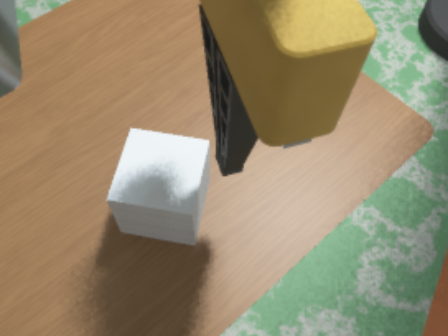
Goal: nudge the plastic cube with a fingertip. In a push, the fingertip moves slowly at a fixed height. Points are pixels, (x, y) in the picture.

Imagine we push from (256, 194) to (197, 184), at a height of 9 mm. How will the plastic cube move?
It slides, and turns counterclockwise by about 20° (seen from above).
